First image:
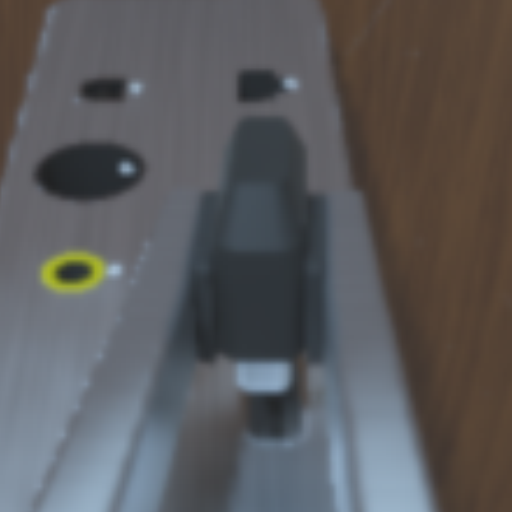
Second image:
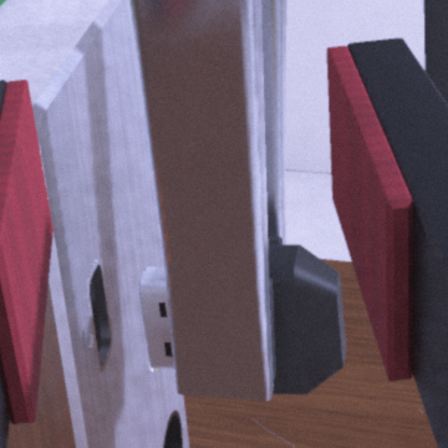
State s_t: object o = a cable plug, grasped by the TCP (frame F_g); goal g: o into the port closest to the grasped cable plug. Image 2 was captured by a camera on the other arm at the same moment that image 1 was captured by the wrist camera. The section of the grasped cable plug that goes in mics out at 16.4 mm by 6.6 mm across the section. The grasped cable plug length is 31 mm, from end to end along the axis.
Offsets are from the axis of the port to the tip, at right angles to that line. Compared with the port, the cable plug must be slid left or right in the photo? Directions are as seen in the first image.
Right
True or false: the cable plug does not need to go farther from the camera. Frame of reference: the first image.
True
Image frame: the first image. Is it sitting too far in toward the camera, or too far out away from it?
Too far out away from it
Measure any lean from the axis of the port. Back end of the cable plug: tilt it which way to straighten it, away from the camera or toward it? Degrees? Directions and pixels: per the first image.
Away from the camera, 2°
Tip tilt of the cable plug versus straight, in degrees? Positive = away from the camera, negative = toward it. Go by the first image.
+2°
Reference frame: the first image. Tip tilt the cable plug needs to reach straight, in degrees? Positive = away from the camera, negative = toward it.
-2°
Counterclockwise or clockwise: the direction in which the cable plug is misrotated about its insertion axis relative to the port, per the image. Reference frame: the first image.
clockwise
